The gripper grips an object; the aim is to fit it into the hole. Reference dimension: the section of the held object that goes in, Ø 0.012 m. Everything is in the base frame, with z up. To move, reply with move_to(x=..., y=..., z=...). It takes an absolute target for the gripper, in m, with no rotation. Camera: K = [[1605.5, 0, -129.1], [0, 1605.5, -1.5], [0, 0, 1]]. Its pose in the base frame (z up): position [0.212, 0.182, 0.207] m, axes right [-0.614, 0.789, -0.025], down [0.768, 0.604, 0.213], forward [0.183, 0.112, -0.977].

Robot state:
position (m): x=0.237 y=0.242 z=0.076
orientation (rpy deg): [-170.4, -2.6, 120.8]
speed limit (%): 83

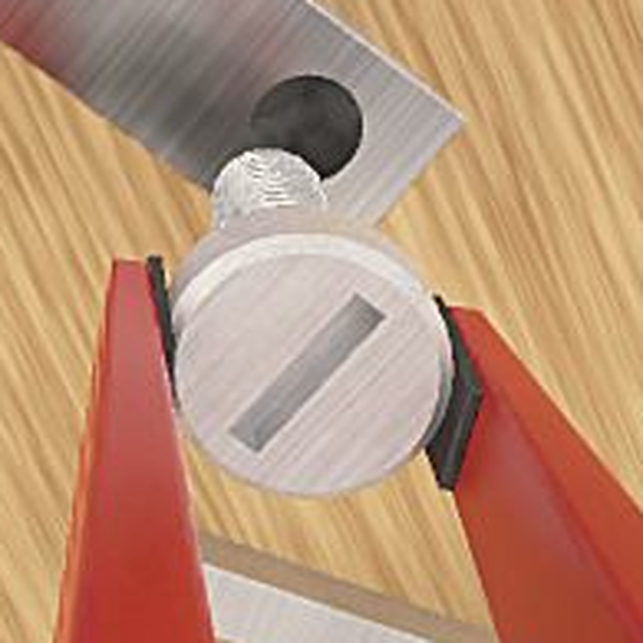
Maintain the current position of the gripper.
move_to(x=0.237, y=0.242, z=0.076)
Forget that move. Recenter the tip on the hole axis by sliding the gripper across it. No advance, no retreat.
move_to(x=0.229, y=0.242, z=0.076)
